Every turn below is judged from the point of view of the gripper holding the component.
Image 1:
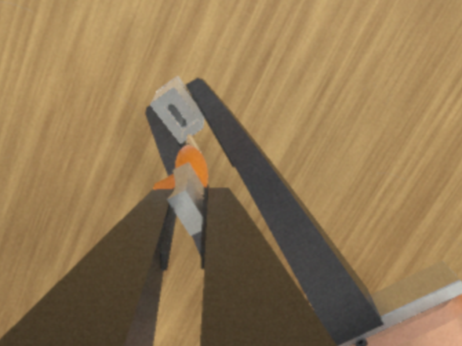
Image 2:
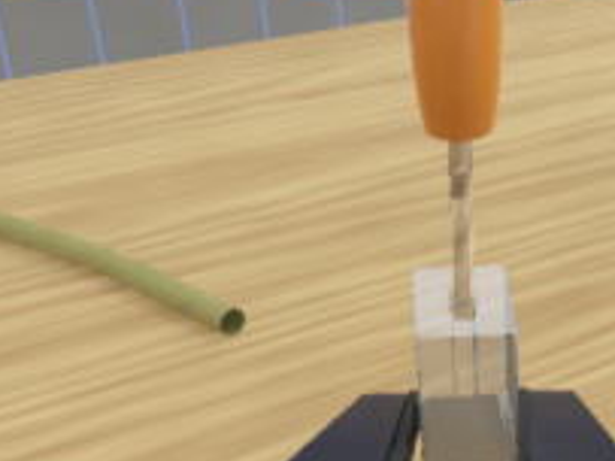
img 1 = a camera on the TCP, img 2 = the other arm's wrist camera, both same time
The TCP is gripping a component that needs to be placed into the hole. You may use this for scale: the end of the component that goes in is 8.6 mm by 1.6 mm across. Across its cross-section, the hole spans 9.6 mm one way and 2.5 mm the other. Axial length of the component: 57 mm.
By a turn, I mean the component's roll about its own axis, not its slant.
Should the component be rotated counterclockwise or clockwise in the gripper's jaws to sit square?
clockwise
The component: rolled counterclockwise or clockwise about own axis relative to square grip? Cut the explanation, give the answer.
counterclockwise
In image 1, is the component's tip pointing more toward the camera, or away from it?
away
